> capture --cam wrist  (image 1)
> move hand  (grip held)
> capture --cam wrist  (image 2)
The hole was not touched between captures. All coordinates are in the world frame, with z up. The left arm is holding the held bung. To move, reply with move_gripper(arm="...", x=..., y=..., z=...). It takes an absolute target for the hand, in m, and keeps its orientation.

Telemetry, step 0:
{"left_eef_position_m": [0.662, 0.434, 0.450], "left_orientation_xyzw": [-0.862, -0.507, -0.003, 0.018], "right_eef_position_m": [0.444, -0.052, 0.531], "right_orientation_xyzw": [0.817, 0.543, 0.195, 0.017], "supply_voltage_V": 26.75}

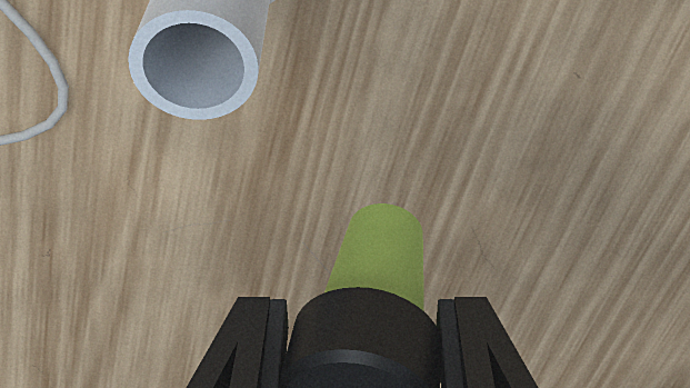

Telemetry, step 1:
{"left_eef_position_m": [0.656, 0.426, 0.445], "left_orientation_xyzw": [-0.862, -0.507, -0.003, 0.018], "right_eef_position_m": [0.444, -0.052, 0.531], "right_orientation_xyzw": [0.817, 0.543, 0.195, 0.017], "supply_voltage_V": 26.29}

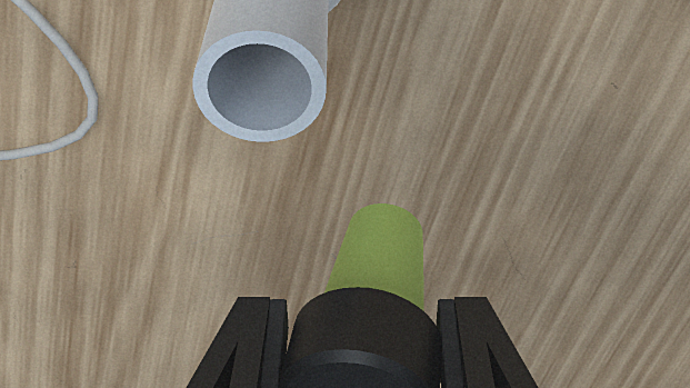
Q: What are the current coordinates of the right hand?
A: [0.444, -0.052, 0.531]
